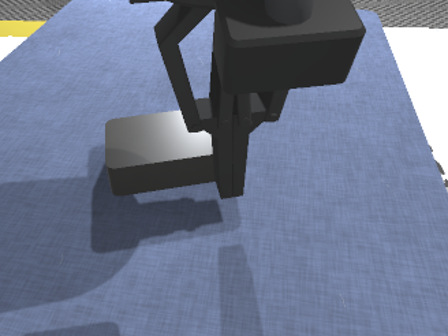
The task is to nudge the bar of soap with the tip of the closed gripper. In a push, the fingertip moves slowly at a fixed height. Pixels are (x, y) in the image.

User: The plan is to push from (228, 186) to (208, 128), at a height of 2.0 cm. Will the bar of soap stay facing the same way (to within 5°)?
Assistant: No

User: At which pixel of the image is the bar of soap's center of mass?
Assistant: (168, 148)
